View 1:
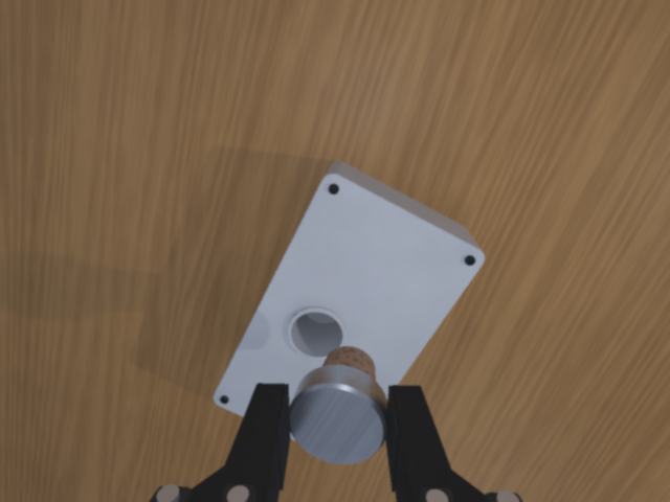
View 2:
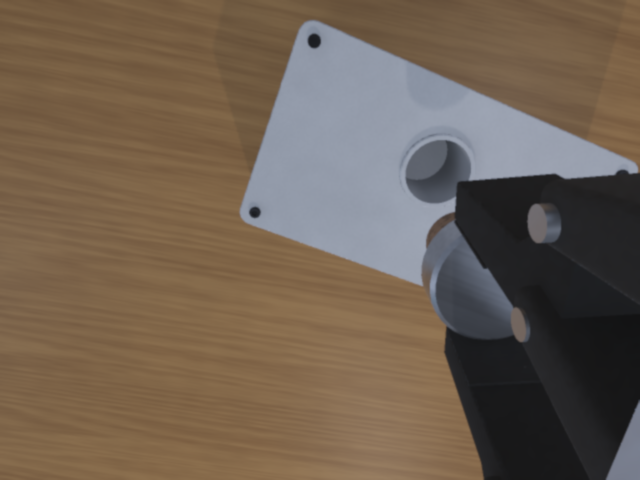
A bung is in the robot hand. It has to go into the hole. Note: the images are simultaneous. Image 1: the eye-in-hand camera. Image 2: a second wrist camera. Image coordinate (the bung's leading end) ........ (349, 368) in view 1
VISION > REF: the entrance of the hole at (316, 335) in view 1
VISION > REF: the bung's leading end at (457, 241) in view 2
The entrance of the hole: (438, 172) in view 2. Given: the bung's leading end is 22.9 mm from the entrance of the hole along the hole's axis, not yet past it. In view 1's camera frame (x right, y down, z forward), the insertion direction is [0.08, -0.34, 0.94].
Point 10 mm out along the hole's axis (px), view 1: (313, 348)
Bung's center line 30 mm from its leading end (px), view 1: (335, 426)
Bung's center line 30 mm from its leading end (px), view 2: (496, 284)
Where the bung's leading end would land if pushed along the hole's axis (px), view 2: (438, 214)
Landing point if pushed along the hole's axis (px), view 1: (352, 335)
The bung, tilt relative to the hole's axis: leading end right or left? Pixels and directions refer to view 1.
Right
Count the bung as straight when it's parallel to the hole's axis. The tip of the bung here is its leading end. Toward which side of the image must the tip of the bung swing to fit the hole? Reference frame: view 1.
Left
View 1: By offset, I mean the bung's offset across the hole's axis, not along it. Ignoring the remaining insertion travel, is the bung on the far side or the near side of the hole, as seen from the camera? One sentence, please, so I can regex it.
It is on the near side.
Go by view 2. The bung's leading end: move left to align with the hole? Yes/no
Yes
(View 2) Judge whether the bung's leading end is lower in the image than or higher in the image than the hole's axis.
Lower
